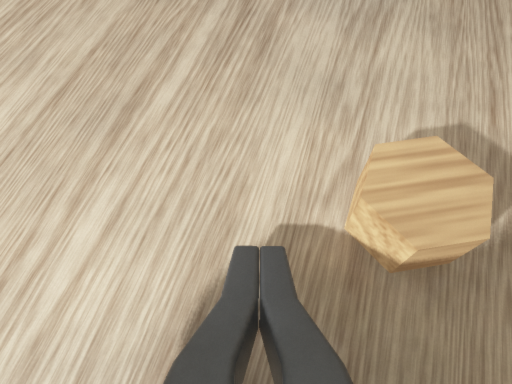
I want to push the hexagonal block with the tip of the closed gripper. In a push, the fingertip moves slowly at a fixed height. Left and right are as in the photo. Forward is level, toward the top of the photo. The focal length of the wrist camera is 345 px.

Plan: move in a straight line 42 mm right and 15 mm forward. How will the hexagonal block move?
It slides along with almost no turn.

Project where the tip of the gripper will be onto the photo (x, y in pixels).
(374, 222)

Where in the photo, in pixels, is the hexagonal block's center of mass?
(413, 205)

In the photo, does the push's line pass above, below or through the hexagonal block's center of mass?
Through it

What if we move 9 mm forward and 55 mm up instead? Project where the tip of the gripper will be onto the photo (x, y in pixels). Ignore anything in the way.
(259, 142)
